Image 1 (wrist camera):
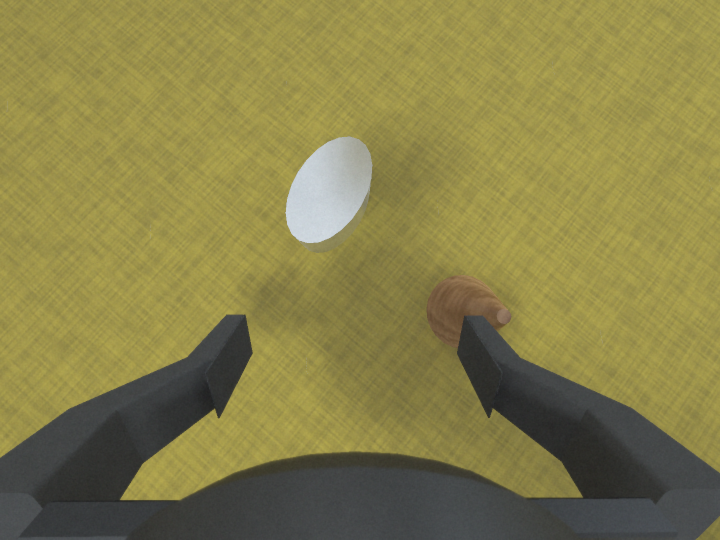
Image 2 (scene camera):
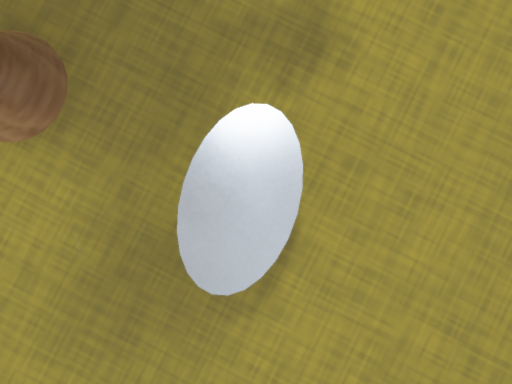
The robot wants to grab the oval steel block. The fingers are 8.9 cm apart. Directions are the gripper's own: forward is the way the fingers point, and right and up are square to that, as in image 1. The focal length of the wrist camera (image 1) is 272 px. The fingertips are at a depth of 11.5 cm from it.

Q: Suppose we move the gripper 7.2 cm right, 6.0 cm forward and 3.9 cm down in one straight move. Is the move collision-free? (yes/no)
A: no
